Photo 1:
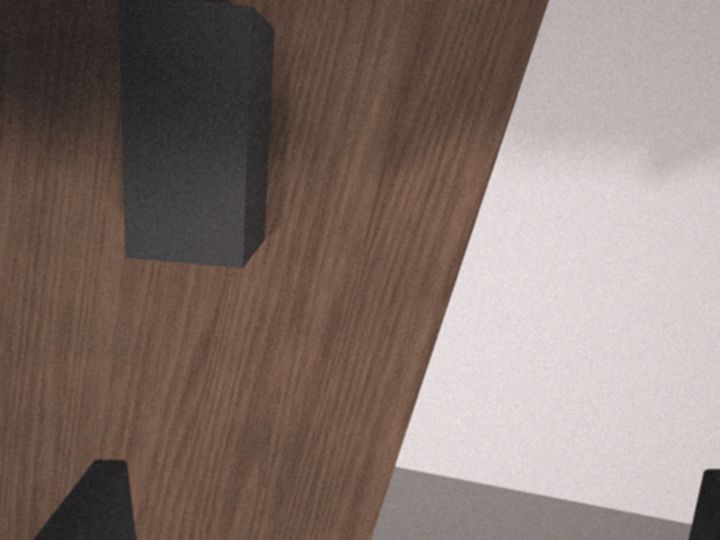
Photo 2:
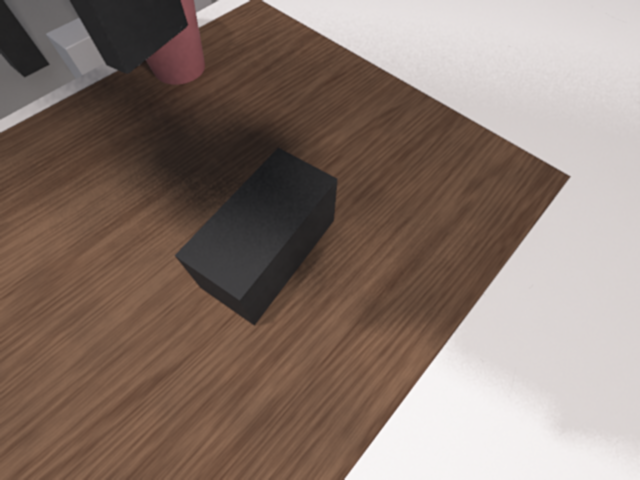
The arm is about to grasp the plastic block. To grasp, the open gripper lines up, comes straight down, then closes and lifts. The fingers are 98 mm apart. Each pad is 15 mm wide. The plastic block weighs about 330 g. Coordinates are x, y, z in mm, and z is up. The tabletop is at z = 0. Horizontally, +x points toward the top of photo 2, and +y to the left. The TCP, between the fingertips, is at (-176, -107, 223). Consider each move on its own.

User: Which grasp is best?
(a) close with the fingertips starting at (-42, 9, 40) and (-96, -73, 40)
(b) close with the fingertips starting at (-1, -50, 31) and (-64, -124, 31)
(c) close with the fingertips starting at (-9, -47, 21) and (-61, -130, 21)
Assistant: (c)

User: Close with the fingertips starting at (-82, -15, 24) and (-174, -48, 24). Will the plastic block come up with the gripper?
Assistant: No

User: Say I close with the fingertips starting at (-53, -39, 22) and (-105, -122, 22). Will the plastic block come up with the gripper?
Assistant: Yes

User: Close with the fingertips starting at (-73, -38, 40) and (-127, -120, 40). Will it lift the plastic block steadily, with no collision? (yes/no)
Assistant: no

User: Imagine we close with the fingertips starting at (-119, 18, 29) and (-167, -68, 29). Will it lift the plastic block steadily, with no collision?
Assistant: No

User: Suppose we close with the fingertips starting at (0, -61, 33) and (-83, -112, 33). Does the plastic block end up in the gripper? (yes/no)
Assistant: no

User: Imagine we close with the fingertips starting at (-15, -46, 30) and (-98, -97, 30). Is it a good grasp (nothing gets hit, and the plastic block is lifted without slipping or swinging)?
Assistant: No

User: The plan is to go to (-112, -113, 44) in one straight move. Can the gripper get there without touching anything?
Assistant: No

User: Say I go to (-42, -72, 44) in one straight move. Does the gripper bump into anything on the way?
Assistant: No.

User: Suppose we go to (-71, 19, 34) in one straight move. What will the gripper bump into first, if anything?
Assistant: The plastic block
